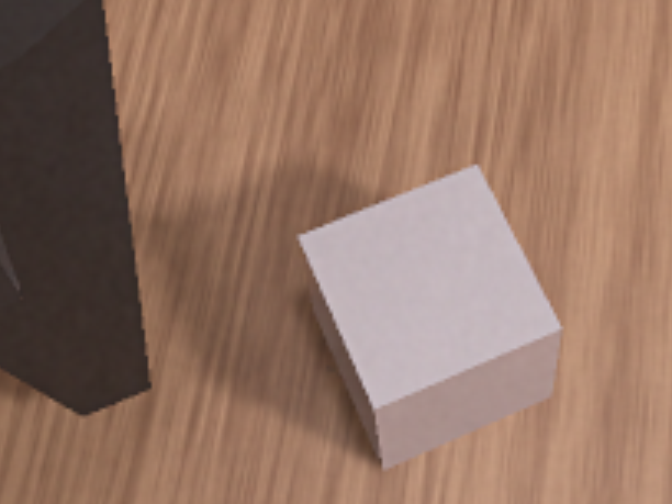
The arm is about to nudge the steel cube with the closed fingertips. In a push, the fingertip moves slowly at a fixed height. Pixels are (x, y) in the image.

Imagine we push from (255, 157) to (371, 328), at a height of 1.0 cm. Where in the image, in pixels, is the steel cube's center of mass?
(429, 319)

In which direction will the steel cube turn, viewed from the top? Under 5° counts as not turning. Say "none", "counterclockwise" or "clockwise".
counterclockwise
